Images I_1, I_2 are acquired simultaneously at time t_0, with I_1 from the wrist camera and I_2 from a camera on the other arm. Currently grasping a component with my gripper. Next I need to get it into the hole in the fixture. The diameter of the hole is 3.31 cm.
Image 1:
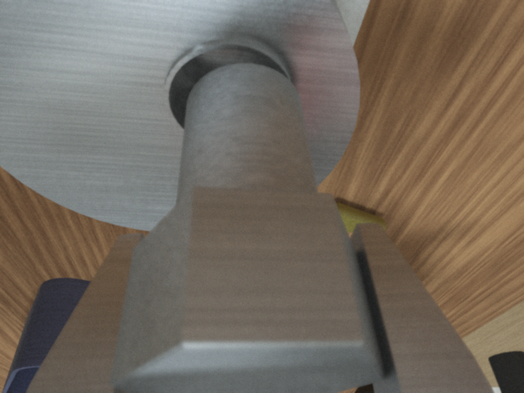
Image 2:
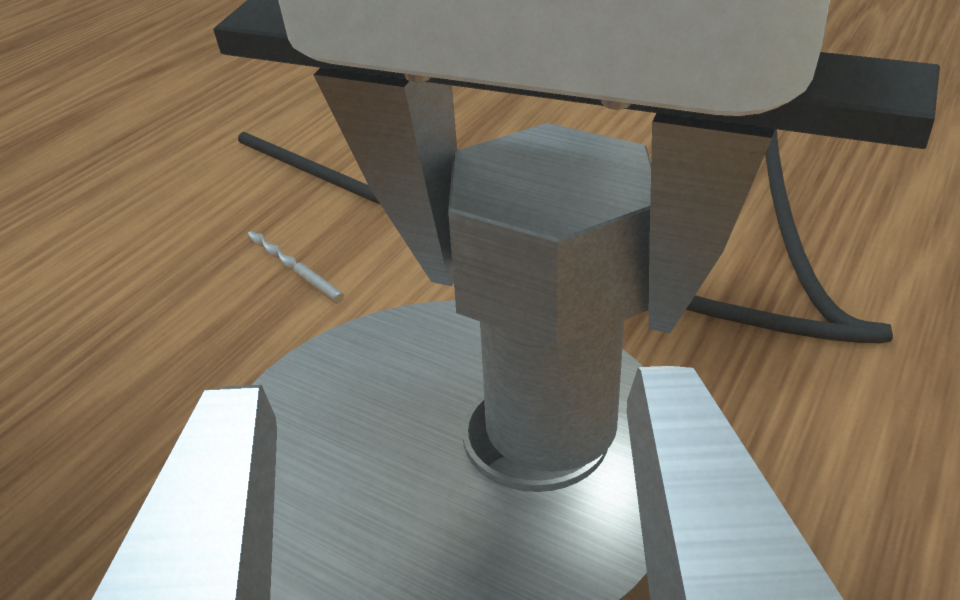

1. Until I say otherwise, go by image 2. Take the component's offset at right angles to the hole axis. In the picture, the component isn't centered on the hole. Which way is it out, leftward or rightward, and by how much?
Rightward, 4 mm
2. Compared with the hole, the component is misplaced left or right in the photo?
Right
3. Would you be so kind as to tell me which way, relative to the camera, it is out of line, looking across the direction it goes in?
Toward the camera
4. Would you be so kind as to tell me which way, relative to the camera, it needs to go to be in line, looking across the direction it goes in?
Away from the camera
